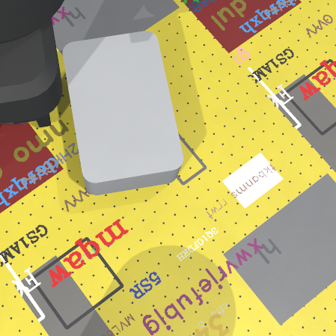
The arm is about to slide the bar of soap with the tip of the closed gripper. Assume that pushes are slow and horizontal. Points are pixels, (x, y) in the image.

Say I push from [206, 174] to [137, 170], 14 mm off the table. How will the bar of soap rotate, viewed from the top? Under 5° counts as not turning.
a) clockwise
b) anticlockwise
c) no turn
a
